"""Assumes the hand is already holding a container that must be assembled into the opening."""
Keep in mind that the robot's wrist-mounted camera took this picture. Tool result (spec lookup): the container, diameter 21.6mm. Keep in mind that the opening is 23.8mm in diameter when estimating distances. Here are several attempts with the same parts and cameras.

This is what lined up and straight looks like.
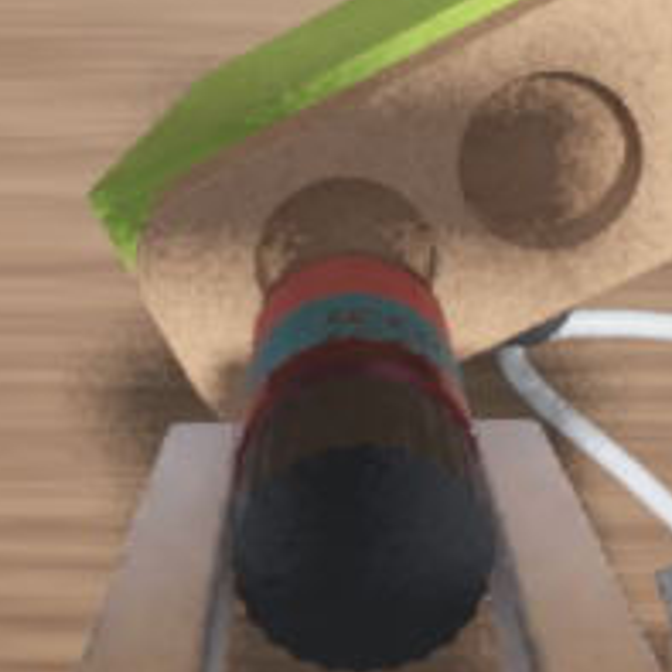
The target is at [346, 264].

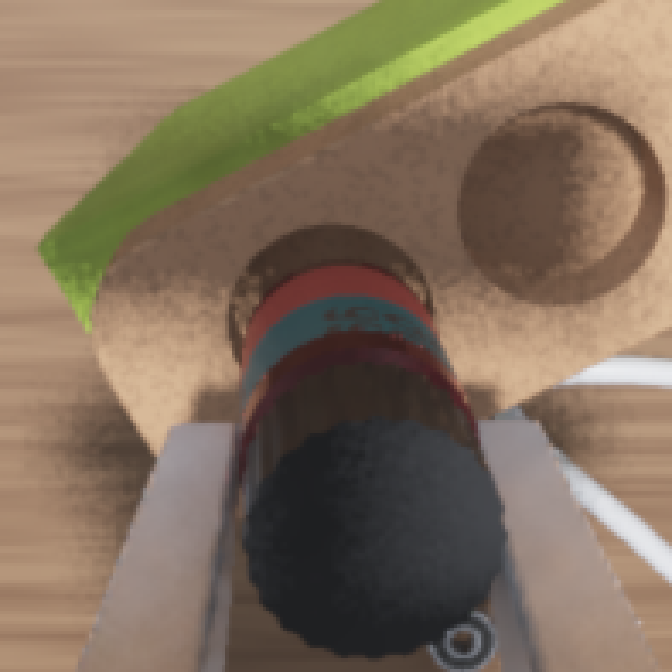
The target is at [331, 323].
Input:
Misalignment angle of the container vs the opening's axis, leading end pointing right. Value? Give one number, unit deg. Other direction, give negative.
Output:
-2
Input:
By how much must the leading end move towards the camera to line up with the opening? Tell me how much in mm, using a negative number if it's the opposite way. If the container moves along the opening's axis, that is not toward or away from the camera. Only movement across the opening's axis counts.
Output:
+2
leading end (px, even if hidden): [338, 347]
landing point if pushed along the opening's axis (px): [337, 338]

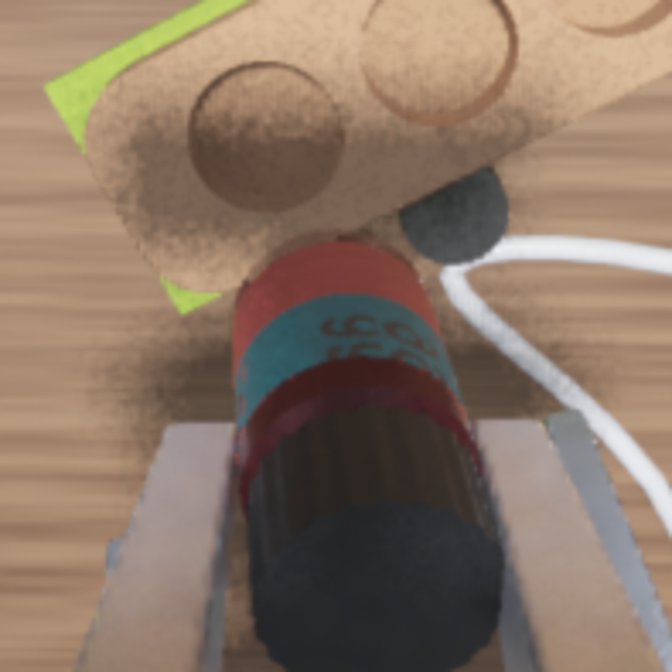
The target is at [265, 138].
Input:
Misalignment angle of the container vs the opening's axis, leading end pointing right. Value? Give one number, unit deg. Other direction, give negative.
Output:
-5
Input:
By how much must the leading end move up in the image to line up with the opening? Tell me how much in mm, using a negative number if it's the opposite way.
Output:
+6
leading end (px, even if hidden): [329, 307]
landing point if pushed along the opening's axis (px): [327, 175]

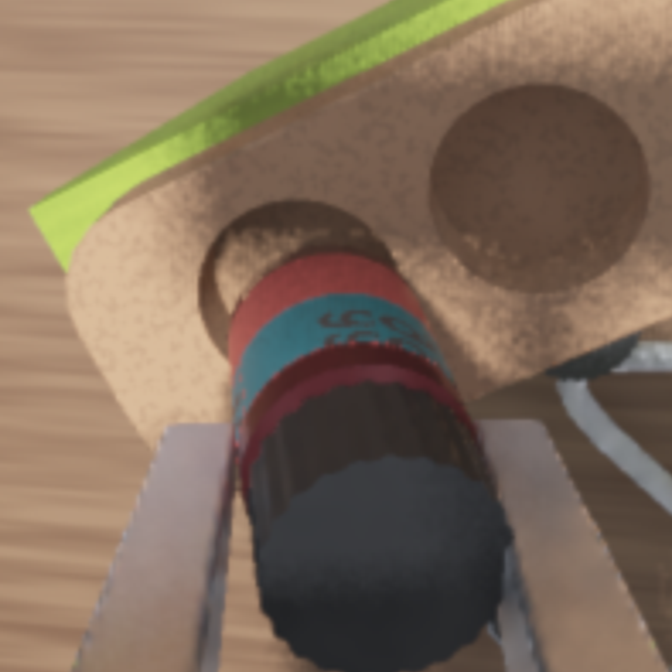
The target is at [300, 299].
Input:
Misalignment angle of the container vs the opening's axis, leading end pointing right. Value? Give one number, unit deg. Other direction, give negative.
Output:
-13
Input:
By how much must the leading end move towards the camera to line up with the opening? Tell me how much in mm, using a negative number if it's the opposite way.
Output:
+1
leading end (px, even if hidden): [323, 327]
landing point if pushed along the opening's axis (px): [326, 320]

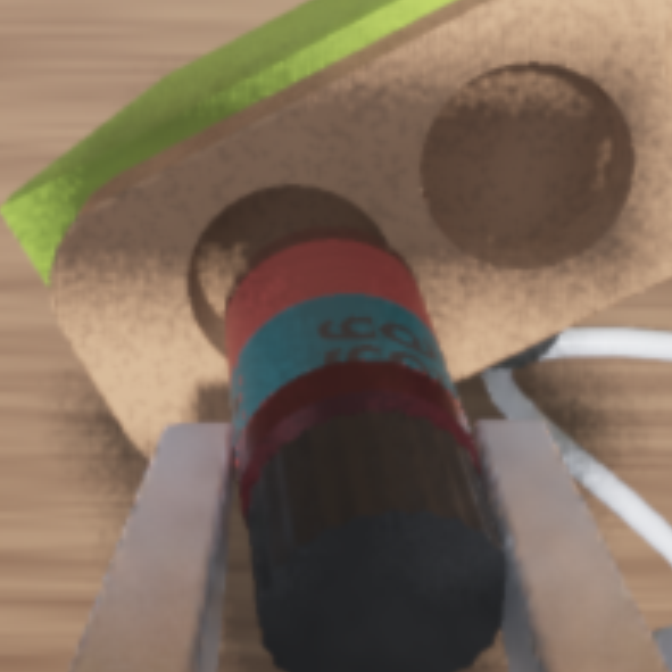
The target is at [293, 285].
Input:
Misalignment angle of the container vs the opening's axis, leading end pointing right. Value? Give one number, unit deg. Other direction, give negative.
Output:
-7
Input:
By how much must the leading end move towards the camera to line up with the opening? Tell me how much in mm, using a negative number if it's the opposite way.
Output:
+1
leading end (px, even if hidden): [320, 302]
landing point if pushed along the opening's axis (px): [320, 291]

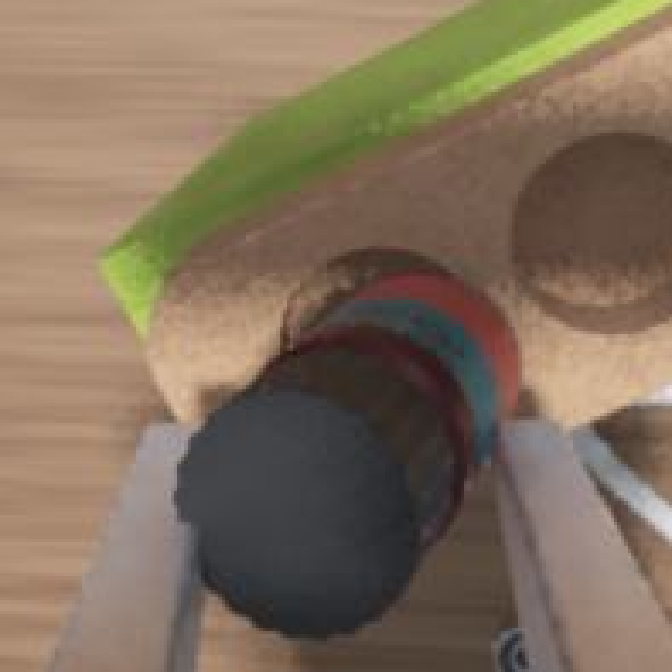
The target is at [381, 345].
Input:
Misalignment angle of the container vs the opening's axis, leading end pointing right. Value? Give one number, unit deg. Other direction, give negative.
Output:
+15
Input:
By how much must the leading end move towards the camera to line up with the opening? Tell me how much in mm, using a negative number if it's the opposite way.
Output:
0
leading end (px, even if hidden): [430, 360]
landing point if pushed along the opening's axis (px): [430, 348]

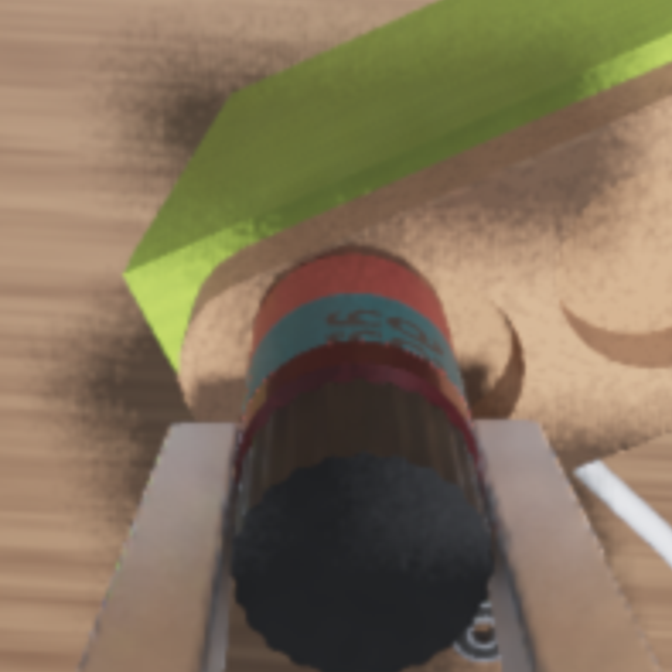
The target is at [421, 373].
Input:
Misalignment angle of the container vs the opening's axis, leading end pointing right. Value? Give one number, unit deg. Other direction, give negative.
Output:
0
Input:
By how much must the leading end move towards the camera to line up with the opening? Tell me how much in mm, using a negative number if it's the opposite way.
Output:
-7
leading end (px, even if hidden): [350, 329]
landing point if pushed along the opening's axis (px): [350, 327]
